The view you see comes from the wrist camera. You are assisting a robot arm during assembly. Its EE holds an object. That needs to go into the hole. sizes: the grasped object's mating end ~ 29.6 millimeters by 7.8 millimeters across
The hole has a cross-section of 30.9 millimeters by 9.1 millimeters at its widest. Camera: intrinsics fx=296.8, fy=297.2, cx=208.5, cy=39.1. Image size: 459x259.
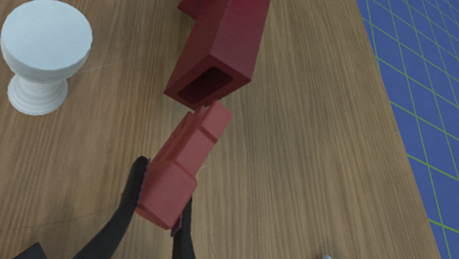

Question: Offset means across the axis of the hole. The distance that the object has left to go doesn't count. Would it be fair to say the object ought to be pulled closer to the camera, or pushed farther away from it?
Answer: pulled
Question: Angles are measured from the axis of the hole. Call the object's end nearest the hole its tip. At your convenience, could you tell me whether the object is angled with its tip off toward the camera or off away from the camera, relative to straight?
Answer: Toward
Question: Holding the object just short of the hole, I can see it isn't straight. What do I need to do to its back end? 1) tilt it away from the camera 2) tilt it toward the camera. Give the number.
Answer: 2
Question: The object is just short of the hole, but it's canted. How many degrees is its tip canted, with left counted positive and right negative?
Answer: -15°
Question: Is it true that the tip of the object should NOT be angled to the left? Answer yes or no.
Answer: no
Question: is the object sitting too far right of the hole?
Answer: yes
